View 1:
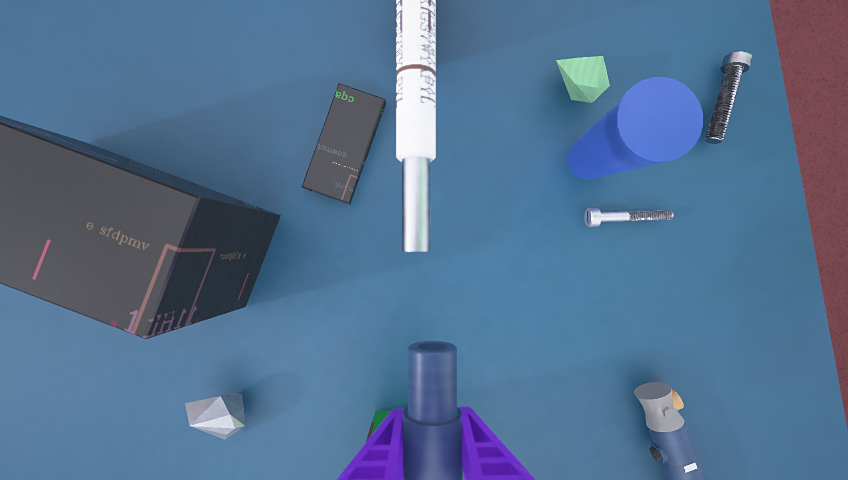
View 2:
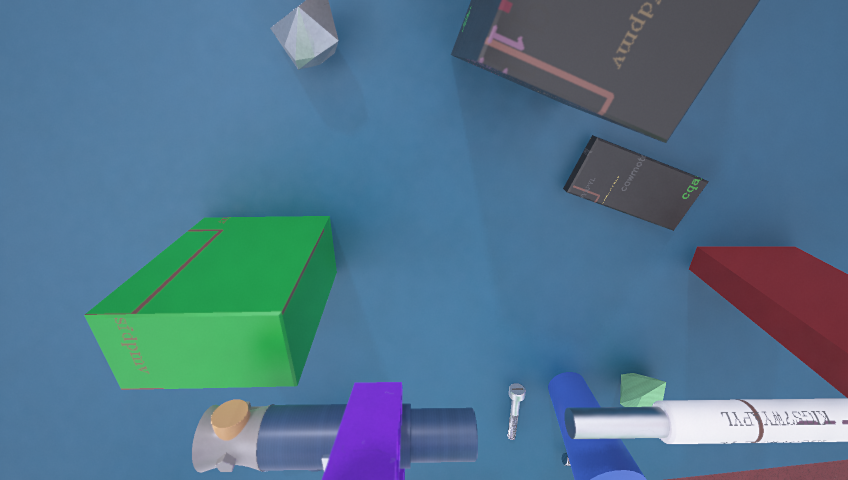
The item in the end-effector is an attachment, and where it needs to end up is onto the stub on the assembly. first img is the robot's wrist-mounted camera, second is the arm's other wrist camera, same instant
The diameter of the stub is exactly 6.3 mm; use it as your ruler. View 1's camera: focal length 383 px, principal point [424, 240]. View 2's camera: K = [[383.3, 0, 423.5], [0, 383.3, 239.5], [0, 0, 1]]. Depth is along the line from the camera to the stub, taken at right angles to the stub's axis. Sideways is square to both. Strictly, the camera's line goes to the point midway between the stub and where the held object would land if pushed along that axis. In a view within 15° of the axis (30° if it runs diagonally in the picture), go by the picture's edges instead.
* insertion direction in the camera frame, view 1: [0.00, -1.00, 0.02]
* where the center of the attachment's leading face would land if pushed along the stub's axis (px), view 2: [566, 432]
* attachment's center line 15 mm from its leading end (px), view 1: [432, 415]
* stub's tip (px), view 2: [569, 423]
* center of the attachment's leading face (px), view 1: [432, 346]
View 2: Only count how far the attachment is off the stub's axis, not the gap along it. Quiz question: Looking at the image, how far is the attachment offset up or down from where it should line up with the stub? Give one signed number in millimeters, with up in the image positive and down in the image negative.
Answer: -1.9 mm
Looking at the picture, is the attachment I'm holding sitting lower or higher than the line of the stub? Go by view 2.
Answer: lower
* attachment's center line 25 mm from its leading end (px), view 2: [362, 435]
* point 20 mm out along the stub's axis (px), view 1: [416, 342]
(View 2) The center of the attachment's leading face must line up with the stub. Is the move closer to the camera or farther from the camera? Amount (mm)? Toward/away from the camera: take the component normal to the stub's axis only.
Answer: 3.0 mm closer
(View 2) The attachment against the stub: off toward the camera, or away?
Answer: away
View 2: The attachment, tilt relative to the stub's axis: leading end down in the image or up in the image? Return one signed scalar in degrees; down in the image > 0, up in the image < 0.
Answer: 0.0
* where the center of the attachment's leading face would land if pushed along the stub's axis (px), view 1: [432, 251]
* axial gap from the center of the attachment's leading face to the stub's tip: 20.9 mm
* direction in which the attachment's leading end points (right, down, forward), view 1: [0.00, -1.00, 0.02]
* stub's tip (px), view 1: [416, 251]
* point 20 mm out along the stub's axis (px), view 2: [479, 424]
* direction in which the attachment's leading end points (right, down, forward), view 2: [1.00, 0.00, 0.02]
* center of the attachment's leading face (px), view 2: [474, 433]
